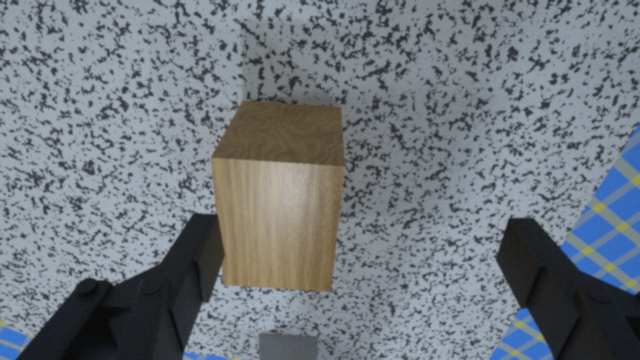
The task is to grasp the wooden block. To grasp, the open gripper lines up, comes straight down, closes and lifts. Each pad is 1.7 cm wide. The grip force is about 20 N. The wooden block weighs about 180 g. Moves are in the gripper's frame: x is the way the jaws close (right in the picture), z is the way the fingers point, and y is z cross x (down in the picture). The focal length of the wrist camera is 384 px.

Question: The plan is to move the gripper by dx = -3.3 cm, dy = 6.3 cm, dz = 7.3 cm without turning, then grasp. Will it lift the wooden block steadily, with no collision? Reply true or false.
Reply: true

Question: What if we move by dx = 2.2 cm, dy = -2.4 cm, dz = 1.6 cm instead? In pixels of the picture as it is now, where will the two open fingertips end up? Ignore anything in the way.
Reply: [292, 144] and [572, 146]

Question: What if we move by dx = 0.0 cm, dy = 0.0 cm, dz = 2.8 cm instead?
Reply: [240, 186] and [472, 189]

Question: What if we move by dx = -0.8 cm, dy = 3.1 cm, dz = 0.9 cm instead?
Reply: [216, 283] and [449, 287]

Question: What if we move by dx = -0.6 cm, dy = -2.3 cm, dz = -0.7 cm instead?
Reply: [181, 184] and [510, 188]

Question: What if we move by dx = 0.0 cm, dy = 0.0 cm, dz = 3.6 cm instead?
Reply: [243, 176] and [466, 178]
